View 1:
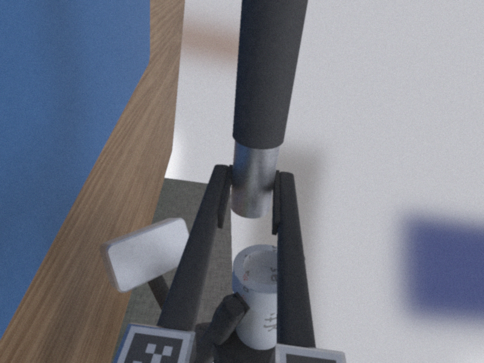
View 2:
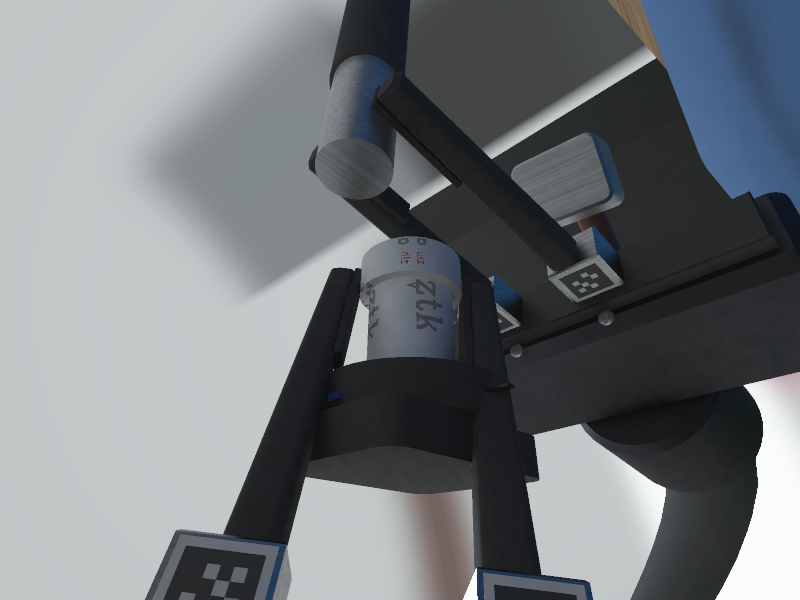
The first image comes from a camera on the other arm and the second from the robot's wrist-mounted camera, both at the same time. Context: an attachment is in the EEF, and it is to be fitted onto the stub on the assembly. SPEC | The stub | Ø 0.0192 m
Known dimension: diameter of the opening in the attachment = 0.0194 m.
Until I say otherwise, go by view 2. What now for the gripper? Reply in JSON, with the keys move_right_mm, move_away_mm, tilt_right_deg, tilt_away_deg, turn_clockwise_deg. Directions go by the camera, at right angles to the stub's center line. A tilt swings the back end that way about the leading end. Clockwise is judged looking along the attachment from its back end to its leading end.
{"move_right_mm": -17.0, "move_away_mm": -26.4, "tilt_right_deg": -3, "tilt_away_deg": -5, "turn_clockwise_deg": 0}
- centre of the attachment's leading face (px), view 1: (267, 266)
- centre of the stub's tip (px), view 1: (249, 205)
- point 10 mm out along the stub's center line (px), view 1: (247, 221)
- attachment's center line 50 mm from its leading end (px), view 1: (257, 343)
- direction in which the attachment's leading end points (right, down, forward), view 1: [0.05, -0.89, -0.46]
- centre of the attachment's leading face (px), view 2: (410, 265)
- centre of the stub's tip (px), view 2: (354, 170)
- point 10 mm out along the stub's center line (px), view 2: (349, 199)
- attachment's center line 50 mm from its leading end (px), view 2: (410, 445)
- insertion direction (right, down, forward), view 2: [0.05, -0.82, 0.57]
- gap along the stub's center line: 6.8 mm
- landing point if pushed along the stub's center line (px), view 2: (411, 246)
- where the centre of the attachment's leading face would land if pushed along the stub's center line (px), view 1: (269, 254)
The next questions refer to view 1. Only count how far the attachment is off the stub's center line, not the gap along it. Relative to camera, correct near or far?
Far
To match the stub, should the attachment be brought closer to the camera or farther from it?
Farther
